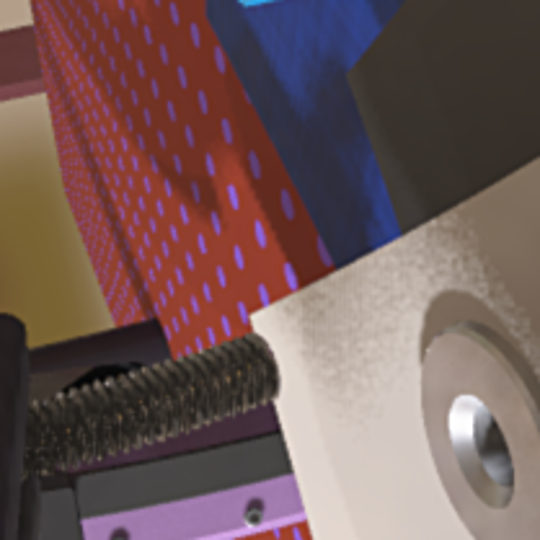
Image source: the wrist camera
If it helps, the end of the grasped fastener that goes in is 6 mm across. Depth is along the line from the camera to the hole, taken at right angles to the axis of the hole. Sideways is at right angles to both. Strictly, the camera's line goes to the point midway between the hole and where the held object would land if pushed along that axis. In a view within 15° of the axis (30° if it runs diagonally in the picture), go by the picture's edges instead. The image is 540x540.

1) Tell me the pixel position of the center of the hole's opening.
(480, 452)
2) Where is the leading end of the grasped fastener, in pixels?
(264, 365)
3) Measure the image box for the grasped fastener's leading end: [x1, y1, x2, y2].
[247, 331, 282, 399]
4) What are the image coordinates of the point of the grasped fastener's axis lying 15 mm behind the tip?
(83, 426)
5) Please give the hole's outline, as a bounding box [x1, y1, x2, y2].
[458, 410, 504, 493]
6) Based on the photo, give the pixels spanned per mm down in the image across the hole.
12.8
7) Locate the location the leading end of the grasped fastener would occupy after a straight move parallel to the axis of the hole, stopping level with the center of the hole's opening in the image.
(402, 320)
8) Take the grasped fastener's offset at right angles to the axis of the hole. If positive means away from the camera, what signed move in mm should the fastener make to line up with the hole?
-6.0 mm
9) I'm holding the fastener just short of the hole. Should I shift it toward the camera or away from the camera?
I should shift it toward the camera.
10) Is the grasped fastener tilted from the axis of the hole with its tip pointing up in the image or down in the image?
up
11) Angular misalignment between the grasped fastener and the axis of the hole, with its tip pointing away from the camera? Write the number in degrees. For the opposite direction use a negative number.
7.9
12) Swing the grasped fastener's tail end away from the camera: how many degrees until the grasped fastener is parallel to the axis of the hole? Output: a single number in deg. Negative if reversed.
7.9
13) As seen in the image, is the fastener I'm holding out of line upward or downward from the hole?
upward
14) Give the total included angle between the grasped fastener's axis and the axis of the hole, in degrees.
8.8°
